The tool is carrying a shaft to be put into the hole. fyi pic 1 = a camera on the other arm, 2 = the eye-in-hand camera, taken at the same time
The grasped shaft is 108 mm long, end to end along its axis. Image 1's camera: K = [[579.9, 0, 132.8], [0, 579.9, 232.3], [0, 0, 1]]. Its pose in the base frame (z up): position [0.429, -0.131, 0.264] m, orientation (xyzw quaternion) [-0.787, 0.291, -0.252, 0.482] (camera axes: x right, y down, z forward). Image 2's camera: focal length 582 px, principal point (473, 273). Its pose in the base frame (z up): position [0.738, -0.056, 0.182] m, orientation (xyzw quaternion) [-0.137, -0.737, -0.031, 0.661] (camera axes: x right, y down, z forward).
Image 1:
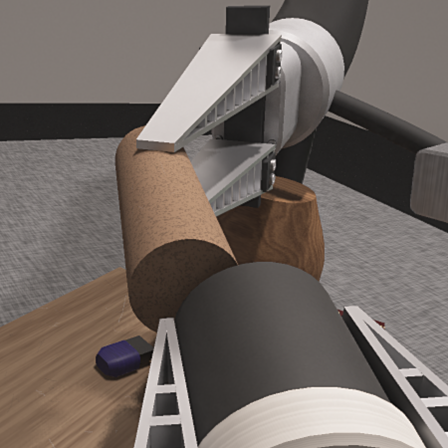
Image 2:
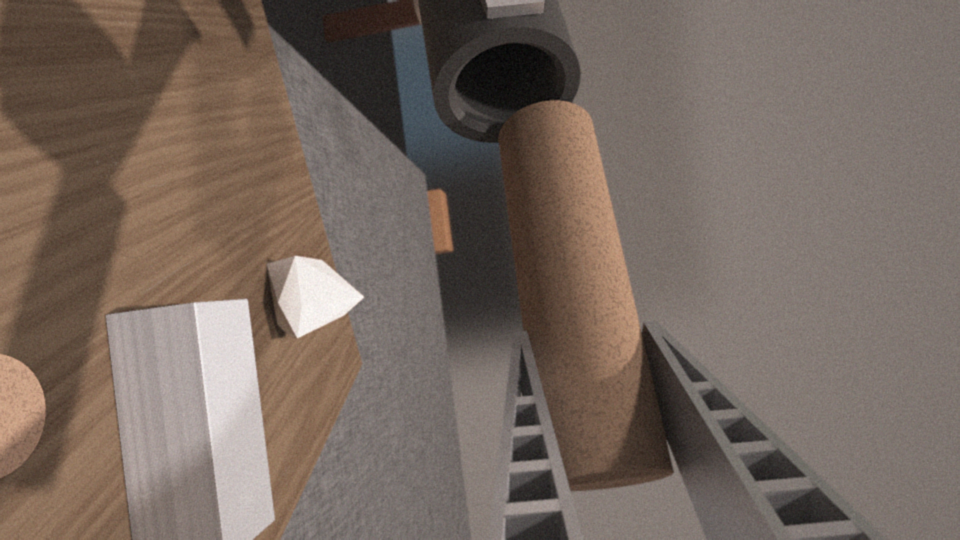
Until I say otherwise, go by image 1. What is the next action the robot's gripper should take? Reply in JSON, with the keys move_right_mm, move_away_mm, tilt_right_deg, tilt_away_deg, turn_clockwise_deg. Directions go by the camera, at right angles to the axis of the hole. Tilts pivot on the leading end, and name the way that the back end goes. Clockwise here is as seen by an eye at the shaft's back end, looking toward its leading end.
{"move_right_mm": 14.5, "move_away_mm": 16.9, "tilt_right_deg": 2, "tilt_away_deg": -3, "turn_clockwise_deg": 0}
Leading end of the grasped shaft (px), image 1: (185, 290)
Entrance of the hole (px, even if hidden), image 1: (252, 330)
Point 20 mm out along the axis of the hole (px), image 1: (238, 288)
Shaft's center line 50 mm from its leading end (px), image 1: (165, 214)
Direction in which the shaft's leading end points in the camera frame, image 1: [0.06, 0.44, -0.90]
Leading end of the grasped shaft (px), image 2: (545, 135)
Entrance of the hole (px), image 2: (507, 91)
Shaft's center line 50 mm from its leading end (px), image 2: (569, 269)
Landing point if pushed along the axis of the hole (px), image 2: (543, 129)
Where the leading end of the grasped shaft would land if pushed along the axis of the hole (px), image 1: (187, 296)
